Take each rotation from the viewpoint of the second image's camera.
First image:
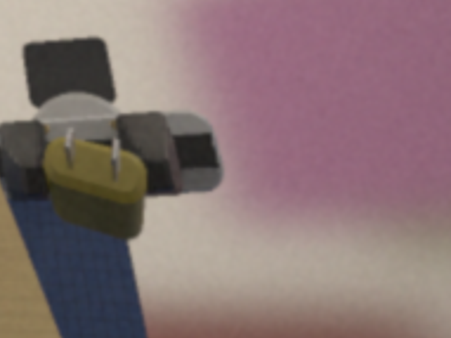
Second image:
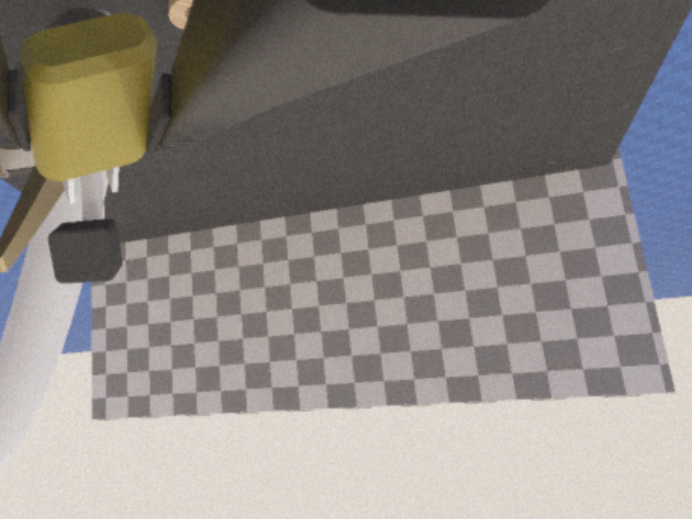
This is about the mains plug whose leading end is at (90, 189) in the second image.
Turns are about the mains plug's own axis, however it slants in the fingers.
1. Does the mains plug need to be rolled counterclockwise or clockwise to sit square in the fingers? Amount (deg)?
clockwise, 18°
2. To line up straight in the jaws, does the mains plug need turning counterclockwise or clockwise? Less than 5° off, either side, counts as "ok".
clockwise
